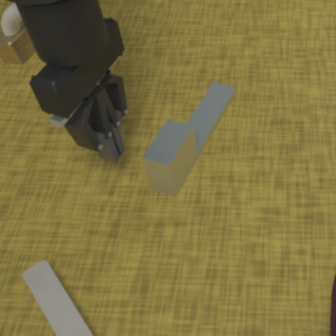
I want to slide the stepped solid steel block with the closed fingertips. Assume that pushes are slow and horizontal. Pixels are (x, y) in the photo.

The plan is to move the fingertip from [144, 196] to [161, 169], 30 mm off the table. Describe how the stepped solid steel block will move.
It slides along with almost no turn.
